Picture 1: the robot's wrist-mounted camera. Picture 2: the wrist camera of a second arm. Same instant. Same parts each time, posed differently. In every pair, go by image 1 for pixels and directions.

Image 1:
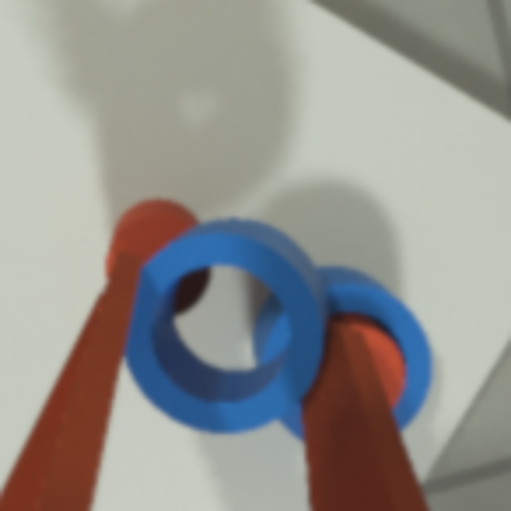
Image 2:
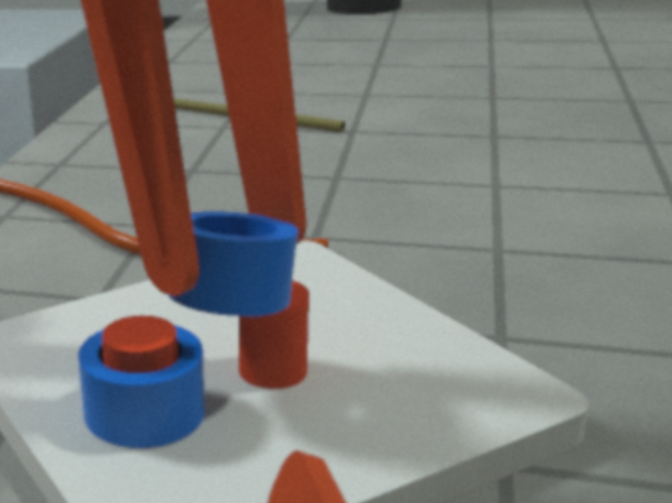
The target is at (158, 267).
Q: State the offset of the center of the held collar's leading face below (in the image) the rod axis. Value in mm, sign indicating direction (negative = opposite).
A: 6.1
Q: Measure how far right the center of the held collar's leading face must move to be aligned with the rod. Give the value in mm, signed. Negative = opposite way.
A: -12.0
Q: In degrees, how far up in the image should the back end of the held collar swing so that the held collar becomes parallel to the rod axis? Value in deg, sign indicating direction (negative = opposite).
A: 0
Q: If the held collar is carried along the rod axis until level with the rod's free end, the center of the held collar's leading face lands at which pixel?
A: (233, 304)

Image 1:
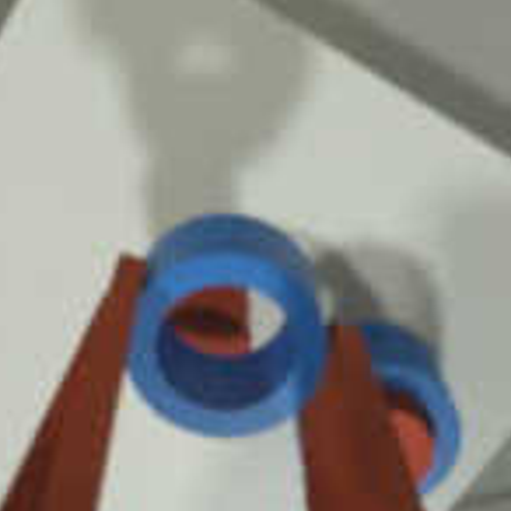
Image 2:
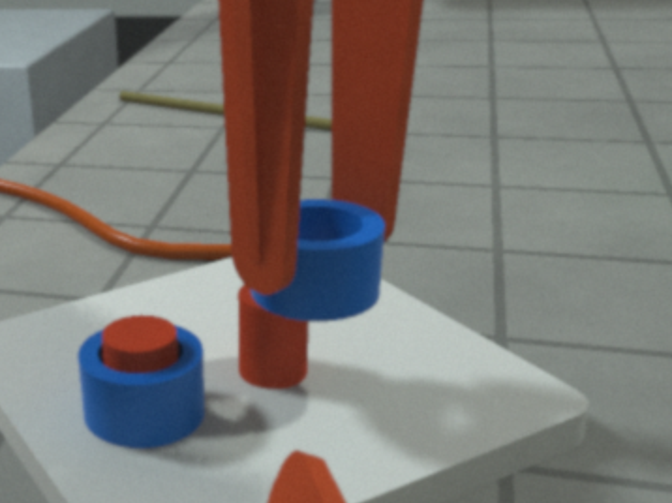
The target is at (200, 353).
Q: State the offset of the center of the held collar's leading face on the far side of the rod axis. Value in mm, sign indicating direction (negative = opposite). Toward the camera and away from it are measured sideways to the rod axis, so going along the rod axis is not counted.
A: -12.2
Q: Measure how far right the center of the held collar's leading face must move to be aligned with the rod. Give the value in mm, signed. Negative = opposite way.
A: -3.8
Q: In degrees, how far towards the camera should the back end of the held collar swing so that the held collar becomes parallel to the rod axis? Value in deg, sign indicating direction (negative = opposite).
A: 0
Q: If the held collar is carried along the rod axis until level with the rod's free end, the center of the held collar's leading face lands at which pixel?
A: (225, 286)

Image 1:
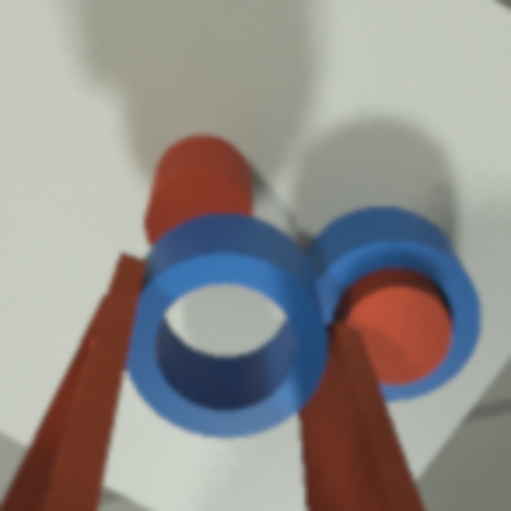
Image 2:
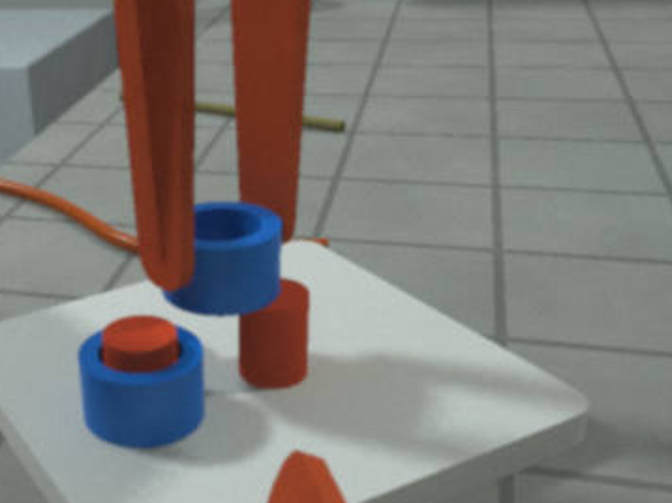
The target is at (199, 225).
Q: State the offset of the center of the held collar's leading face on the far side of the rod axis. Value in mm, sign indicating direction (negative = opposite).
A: 12.0
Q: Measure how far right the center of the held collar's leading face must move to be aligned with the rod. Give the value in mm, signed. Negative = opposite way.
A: -4.6
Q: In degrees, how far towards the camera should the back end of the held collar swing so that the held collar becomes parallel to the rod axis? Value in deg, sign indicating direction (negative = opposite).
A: 0
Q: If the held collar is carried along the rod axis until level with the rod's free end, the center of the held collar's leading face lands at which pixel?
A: (225, 298)

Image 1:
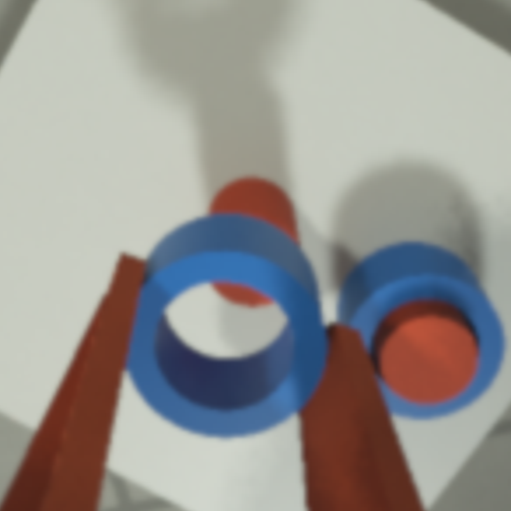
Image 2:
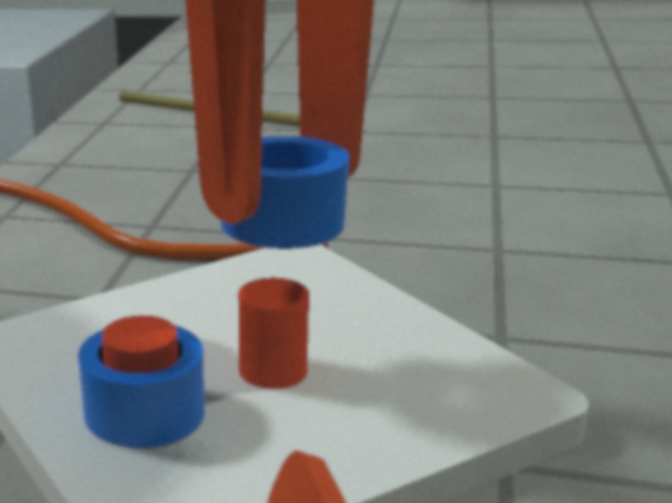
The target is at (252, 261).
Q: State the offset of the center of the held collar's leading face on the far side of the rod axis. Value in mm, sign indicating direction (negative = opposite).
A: 0.0
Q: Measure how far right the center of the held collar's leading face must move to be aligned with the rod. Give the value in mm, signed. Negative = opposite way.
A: 4.2
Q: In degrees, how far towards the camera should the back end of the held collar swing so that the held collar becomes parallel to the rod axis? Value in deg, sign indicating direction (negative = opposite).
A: -1
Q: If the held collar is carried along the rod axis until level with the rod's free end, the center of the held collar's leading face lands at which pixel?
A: (228, 261)
